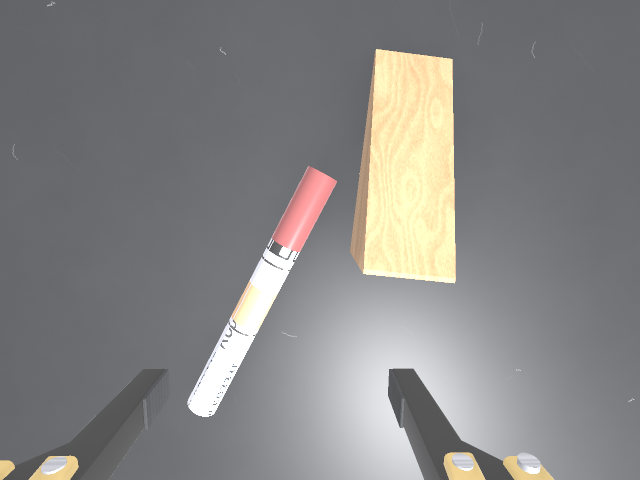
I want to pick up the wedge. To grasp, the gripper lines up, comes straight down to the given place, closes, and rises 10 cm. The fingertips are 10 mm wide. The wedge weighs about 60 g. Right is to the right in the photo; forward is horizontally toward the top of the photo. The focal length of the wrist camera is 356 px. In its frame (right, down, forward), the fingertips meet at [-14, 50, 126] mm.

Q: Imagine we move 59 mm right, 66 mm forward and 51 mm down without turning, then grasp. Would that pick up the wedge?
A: Yes

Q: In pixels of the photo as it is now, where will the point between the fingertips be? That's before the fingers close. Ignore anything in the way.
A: [413, 190]

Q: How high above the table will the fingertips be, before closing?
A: 20 mm

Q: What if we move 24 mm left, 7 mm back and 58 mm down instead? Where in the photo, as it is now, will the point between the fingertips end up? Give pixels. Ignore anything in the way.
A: [243, 334]

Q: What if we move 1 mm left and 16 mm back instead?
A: [276, 423]
